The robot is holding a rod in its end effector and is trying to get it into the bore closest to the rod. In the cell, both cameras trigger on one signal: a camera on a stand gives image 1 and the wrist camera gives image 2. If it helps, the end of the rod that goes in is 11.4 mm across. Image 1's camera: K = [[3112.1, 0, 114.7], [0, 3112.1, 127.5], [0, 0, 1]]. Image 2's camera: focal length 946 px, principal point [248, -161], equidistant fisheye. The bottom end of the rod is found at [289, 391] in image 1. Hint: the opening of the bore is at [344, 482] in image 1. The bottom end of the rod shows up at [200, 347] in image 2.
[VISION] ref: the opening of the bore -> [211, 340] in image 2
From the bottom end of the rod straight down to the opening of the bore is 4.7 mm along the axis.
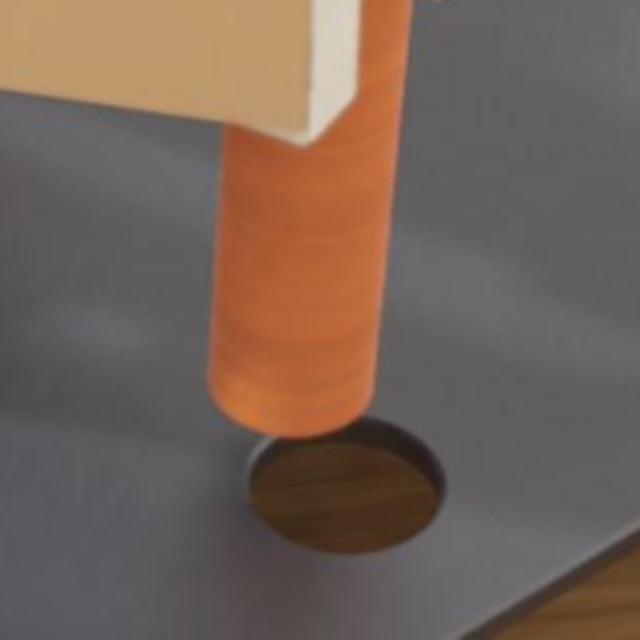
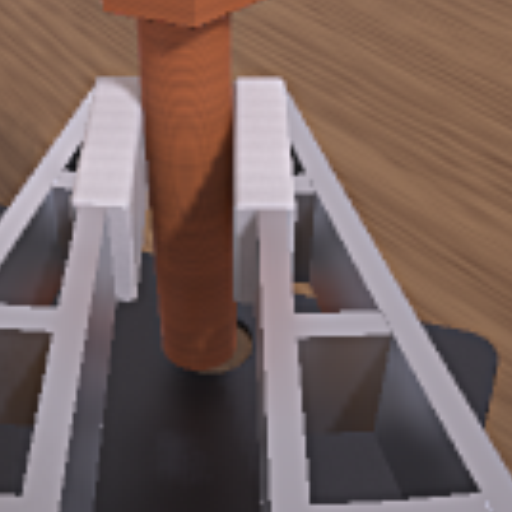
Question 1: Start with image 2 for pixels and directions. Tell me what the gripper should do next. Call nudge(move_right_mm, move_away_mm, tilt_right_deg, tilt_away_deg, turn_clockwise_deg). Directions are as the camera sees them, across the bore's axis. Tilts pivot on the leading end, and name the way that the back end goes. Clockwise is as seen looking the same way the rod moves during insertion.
nudge(1.8, 5.4, 1, -2, 0)
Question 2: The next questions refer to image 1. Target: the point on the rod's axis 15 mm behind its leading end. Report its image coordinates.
[302, 222]
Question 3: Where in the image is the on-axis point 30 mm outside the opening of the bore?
[362, 137]
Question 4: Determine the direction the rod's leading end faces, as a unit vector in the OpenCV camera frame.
[-0.03, 0.80, 0.60]
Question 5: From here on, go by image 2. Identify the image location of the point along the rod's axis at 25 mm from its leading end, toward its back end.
[193, 231]
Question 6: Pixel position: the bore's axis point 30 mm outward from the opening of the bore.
[209, 206]
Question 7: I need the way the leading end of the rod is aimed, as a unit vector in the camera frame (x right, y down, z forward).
[0.01, 0.95, 0.31]
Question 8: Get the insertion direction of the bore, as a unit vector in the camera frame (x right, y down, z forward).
[-0.02, 0.94, 0.34]
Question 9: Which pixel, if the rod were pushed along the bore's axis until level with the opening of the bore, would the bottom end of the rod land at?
[200, 365]
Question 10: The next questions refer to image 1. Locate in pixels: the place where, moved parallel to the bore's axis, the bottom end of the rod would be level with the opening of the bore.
[287, 441]
